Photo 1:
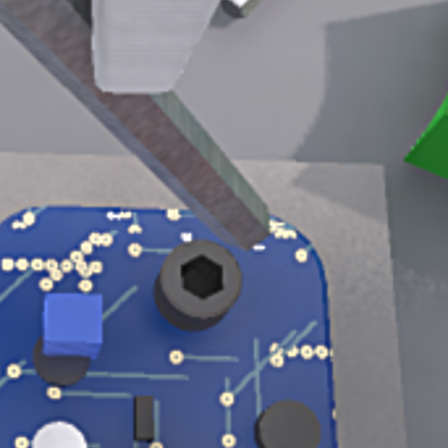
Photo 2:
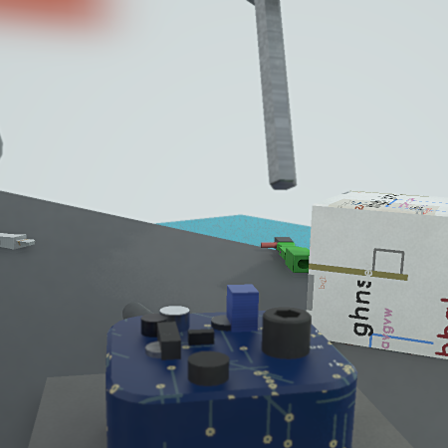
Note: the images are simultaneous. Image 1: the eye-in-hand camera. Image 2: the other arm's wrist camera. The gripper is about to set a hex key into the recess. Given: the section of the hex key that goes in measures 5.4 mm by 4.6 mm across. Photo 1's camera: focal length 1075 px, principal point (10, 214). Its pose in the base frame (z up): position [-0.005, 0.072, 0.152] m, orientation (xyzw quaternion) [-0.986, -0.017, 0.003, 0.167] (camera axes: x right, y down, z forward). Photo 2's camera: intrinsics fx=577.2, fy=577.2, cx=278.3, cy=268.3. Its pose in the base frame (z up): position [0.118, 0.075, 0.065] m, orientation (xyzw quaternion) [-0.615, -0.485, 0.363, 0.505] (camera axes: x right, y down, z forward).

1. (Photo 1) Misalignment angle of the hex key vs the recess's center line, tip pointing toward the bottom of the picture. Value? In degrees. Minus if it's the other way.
1
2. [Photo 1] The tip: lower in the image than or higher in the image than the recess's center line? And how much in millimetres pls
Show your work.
Tip at (246, 225), recess at (202, 277)
Gap along the axis ≈ 24.5 mm
Pushed straight in, it lands at (202, 293)
Its miss has a component of 15.9 px toward the bottom of the picture
Scale that way ≈ 8.33 px/mm
Offset = 15.9 / 8.33 = 1.9 mm
Answer: 1.9 mm lower
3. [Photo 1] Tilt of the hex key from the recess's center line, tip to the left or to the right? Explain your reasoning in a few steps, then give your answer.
Tip at (246, 225)
30 mm back along its center line: (128, 97)
If it were straight, that would be at (337, 84)
The difference has a component of 198.6 px to the left
At about 14.36 px/mm, that's 198.6 / 14.36 = 13.8 mm
Its rear end leans asin(13.8 / 30) = 27° that way, so its tip points to the right
Answer: Right
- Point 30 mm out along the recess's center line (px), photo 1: (258, 186)
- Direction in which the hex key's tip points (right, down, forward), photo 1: [0.46, 0.31, 0.83]
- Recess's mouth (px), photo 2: (287, 313)
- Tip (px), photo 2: (283, 186)
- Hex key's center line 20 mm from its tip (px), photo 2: (274, 88)
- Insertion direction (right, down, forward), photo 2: [-0.04, 0.97, 0.23]
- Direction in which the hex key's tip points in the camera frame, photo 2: [0.08, 0.97, -0.23]
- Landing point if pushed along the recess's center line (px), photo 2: (277, 314)
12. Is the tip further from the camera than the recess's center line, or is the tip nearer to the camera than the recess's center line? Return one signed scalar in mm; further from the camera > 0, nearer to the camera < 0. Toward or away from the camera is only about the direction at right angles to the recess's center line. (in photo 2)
-0.5
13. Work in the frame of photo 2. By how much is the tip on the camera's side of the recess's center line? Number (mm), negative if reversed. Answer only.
0.5
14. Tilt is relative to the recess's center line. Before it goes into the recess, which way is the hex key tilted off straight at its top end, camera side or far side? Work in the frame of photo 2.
Far side
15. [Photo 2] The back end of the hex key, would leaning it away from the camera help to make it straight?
No
